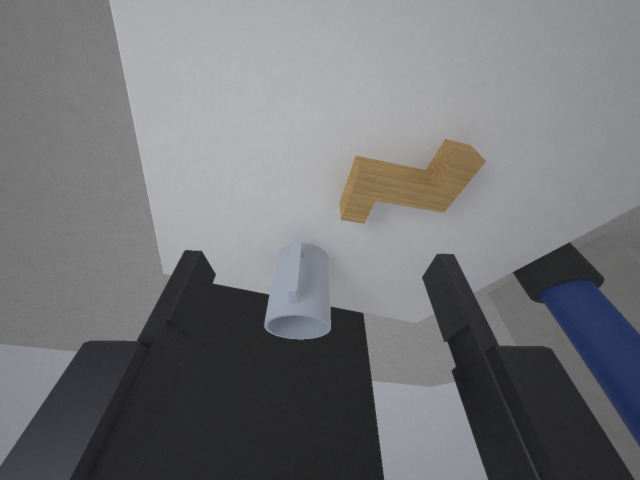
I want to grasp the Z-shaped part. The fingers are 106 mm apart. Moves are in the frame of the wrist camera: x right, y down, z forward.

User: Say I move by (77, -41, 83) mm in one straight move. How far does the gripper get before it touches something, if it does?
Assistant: All the way

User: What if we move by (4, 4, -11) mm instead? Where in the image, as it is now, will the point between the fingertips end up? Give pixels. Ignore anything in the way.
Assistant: (327, 275)

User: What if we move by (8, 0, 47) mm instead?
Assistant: (331, 256)

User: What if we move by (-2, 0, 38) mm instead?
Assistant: (316, 258)

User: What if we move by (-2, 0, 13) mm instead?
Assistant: (315, 261)

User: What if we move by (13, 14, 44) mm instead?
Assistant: (339, 278)

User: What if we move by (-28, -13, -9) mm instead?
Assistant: (255, 238)

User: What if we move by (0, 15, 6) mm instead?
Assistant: (319, 293)
